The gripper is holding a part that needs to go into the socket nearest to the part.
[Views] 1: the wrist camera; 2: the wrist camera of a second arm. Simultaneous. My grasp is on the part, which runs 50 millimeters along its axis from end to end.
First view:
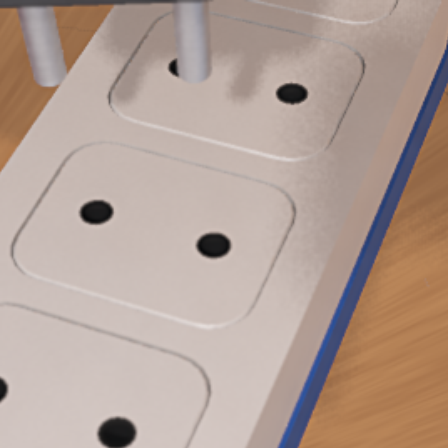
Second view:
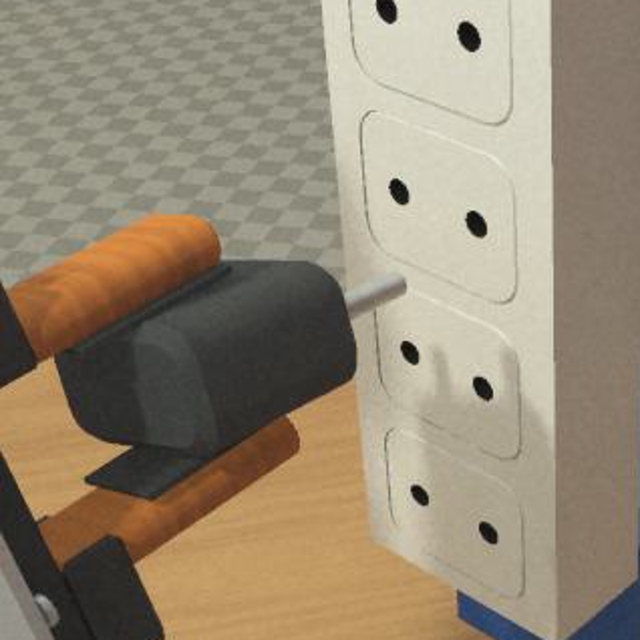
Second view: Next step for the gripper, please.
Tilt the part's tail end 3° toward the bottom of the picture and 4° away from the viewer, pivoting on its tip. Twist it 19° clockwise, as seen from its tail end. Shift the part 5 mm toward the top of the picture and 2 mm away from the viewer. Then slide it straight in.
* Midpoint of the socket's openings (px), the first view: [154, 228]
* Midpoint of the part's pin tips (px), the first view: [122, 75]
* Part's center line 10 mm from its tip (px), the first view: [112, 9]
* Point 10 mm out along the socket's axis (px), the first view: [151, 177]
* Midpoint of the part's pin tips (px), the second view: [361, 281]
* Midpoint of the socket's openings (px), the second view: [437, 207]
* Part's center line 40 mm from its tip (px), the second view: [172, 367]
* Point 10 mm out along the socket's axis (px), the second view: [397, 229]
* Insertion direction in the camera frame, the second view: [0.63, -0.42, 0.65]
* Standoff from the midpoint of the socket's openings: 23 mm
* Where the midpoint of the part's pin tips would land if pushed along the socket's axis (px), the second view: [456, 228]
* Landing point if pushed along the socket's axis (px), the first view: [133, 208]
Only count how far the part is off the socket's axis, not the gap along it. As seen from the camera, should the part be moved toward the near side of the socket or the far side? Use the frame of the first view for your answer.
near
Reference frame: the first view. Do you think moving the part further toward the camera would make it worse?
No
